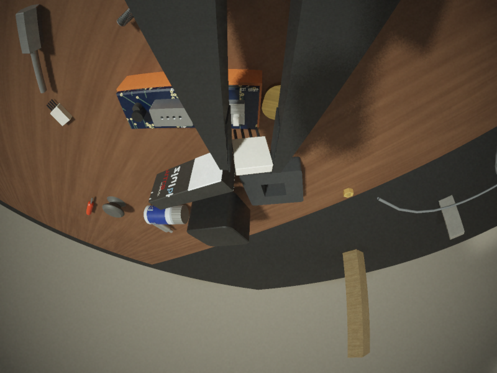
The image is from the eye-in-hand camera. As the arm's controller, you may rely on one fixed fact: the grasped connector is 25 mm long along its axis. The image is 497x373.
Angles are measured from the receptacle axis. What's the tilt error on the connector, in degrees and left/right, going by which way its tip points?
11° left
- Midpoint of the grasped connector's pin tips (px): (245, 129)
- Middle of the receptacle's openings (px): (170, 117)
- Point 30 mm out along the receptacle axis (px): (153, 161)
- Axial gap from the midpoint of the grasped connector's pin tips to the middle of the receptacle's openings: 8 mm
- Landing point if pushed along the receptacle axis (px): (246, 118)
